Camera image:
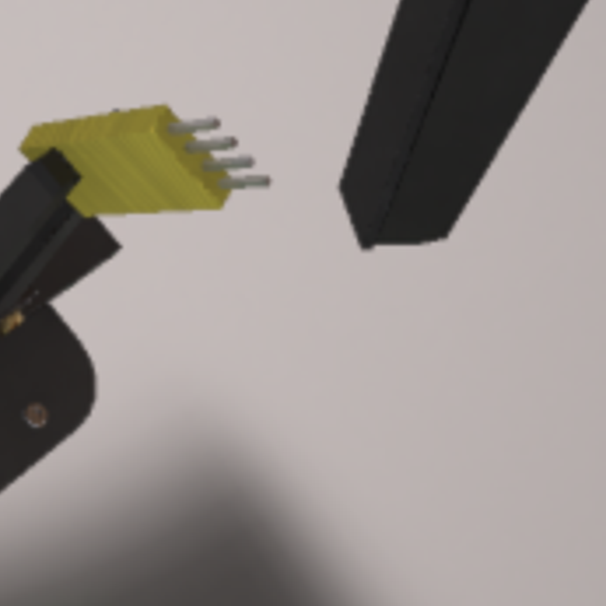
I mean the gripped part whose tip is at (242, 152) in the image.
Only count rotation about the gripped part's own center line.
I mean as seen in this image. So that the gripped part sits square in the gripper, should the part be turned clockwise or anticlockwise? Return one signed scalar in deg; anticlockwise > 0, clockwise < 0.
-24
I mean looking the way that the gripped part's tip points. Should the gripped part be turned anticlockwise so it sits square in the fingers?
yes
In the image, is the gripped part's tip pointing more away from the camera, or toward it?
toward
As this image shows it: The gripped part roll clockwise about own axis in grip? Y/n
no
